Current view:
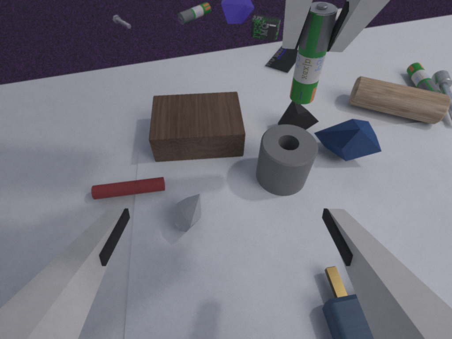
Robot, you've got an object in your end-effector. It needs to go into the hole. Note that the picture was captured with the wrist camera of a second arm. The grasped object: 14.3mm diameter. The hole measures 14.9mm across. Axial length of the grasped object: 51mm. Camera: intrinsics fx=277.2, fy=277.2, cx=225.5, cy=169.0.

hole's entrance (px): (288, 142)
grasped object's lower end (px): (301, 97)
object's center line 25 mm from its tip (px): (310, 58)
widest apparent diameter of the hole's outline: 21 px
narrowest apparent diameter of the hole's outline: 15 px
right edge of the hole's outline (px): (299, 145)
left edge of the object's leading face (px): (289, 95)
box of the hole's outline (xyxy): [278, 135, 299, 150]
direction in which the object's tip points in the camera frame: [0.03, 0.61, 0.79]
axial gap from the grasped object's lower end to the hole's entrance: 39.8 mm
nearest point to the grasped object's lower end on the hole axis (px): (301, 97)
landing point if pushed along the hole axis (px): (288, 142)
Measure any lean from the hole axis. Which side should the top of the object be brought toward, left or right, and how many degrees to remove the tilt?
Right, 2.3°
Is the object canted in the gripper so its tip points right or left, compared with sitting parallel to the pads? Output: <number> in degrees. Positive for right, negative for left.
2.3
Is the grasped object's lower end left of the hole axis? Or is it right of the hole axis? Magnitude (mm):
0.1 mm right
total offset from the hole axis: 0.2 mm
